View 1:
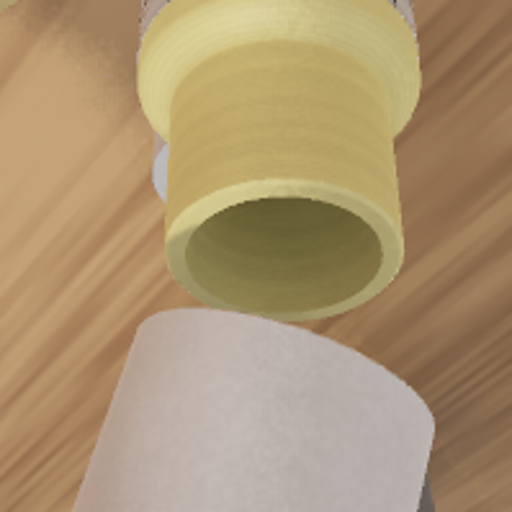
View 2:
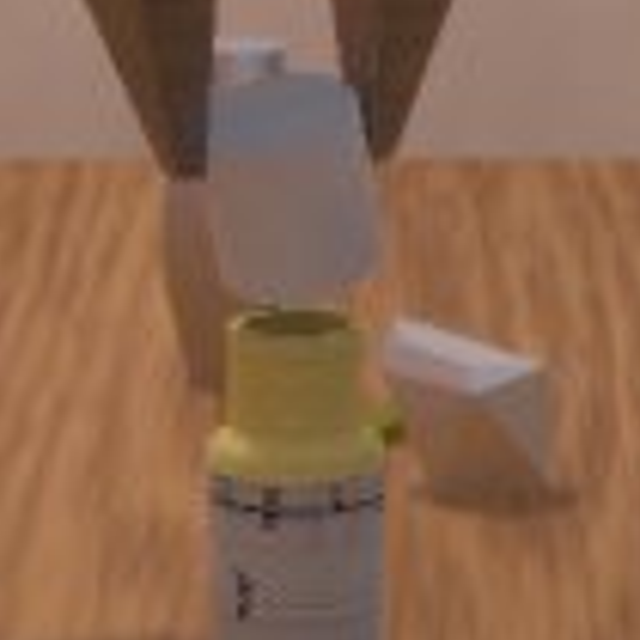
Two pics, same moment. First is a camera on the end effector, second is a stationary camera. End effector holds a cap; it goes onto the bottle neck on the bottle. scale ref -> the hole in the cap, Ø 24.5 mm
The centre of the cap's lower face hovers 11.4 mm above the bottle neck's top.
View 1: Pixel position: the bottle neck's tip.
(283, 257)
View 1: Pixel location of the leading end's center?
(282, 382)
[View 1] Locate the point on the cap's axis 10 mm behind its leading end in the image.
(251, 488)
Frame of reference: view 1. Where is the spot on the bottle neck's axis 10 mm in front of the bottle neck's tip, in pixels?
(286, 349)
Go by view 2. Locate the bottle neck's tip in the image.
(295, 323)
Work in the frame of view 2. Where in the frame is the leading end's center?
(303, 262)
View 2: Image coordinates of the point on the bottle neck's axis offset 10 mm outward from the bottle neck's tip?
(295, 266)
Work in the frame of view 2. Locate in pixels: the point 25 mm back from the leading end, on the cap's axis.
(277, 134)
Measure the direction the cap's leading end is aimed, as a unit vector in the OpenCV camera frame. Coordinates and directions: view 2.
[0.20, 0.79, 0.58]
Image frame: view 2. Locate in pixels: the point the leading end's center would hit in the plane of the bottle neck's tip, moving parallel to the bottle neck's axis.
(303, 327)
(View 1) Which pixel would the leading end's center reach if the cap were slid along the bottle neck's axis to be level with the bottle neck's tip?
(279, 276)
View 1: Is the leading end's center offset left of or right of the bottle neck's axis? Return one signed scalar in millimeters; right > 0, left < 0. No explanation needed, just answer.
0
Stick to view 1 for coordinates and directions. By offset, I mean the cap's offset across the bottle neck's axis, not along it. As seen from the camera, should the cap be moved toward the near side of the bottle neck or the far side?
near
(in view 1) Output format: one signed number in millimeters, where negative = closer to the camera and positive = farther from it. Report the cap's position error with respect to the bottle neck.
3
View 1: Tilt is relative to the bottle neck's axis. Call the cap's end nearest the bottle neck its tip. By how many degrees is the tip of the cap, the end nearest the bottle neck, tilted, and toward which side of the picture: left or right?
17° to the right
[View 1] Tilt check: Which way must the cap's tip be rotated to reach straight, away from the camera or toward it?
The tip must be rotated 10° away from the camera.
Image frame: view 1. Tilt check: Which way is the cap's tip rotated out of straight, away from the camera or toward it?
The tip is rotated 10° toward the camera.
